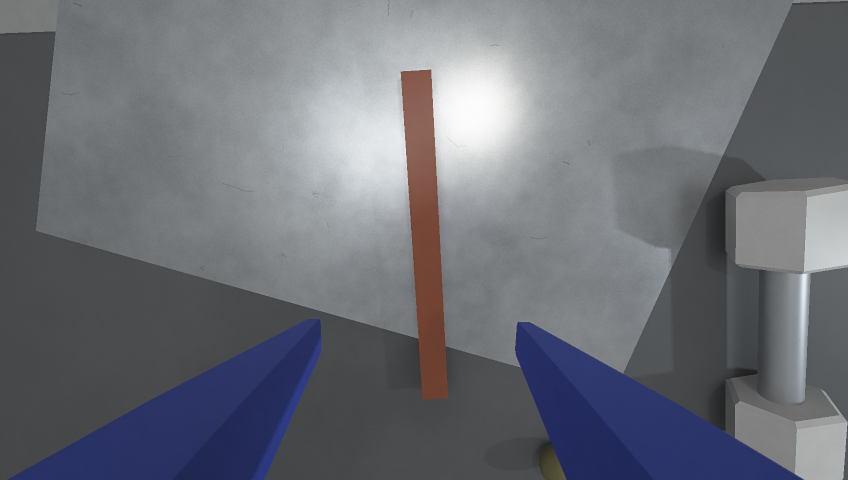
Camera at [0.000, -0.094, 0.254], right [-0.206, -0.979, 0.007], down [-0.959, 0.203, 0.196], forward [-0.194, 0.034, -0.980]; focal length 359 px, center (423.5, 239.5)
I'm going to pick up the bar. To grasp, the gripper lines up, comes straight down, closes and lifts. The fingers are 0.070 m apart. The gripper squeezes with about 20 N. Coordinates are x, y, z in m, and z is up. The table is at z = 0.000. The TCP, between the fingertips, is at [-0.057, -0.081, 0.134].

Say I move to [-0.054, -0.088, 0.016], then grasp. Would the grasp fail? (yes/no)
yes
